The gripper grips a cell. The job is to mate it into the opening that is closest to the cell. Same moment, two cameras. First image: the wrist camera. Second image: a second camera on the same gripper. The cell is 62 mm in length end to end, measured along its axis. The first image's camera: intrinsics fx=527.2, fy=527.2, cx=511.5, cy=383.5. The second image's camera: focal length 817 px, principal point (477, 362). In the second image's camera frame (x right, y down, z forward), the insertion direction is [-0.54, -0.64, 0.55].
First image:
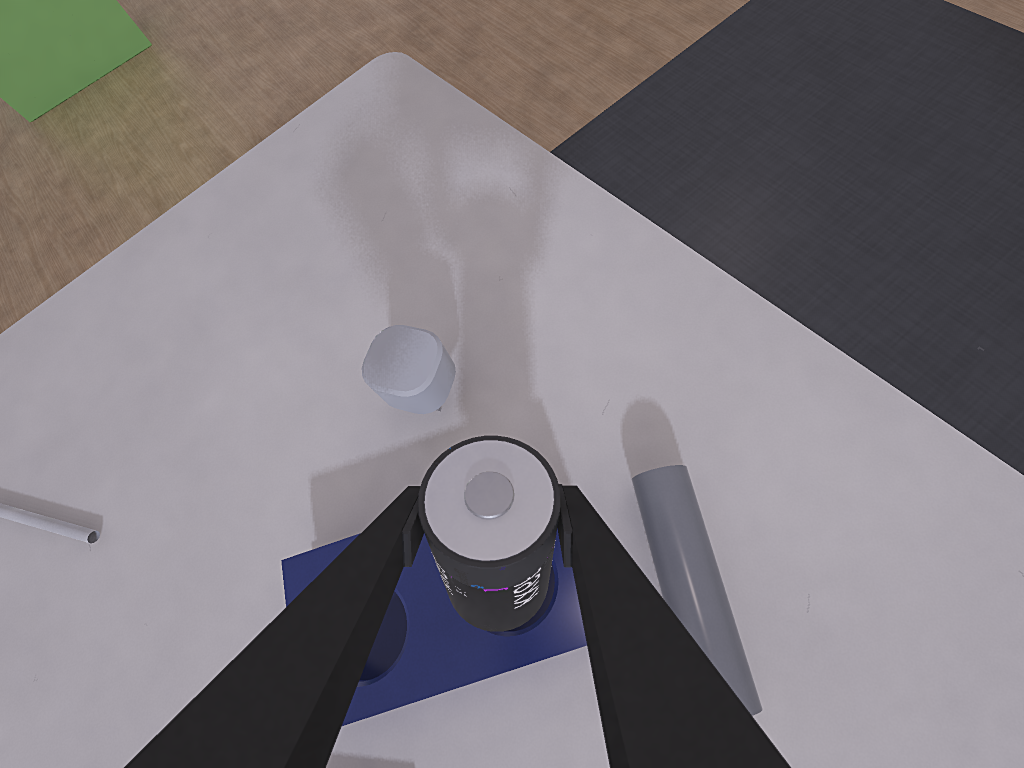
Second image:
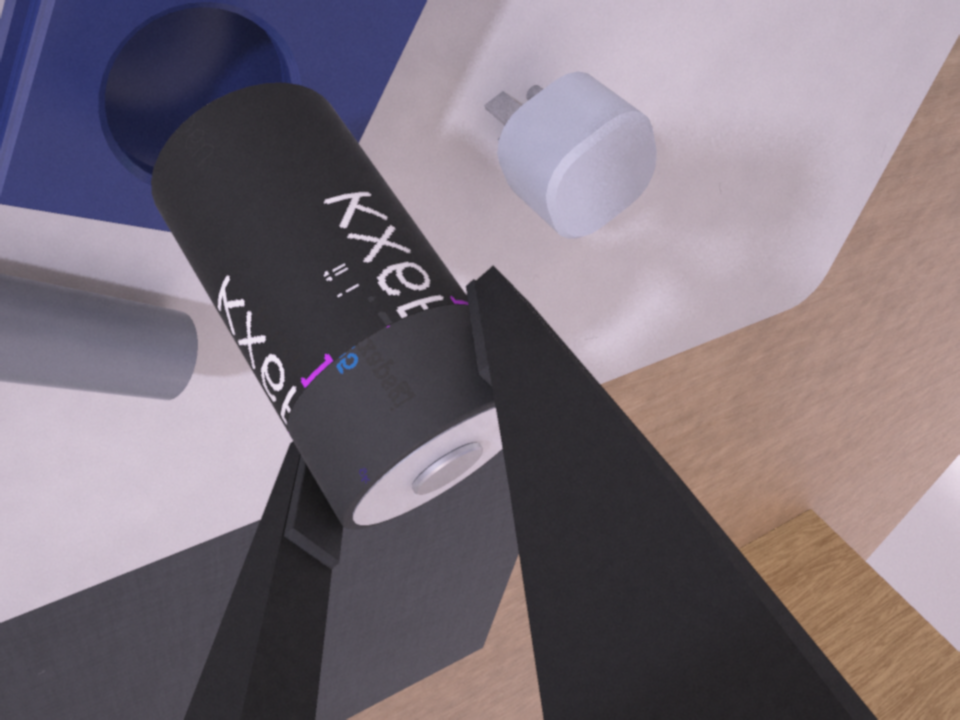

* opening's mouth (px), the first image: (507, 580)
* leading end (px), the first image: (497, 576)
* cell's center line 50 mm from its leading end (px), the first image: (491, 515)
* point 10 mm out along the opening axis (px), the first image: (502, 578)
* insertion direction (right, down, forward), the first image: [0.16, 0.39, 0.91]
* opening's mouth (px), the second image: (206, 105)
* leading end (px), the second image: (249, 162)
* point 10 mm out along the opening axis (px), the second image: (227, 132)
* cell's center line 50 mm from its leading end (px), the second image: (405, 403)
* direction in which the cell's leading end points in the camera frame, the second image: [-0.54, -0.78, 0.31]
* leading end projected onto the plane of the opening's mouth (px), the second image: (206, 106)
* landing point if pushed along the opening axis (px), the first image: (507, 579)
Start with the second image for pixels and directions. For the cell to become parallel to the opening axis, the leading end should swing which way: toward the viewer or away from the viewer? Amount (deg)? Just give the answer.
away, 16°
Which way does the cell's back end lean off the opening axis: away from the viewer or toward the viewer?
away
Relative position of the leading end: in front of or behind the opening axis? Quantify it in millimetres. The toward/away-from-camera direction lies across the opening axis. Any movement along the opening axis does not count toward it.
0 mm
